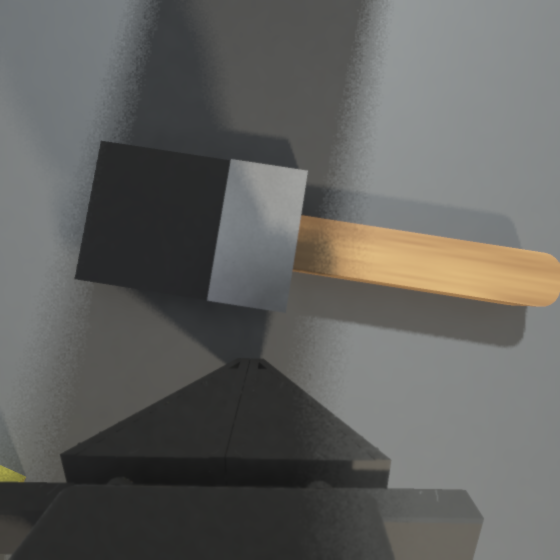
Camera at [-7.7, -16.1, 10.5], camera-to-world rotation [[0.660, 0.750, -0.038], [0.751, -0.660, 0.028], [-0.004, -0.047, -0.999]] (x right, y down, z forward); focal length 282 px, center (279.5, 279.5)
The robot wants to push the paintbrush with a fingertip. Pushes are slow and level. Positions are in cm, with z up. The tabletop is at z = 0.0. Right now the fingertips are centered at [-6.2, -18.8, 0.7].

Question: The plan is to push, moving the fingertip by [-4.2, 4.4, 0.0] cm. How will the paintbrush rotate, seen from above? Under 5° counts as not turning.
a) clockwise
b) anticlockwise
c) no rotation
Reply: a
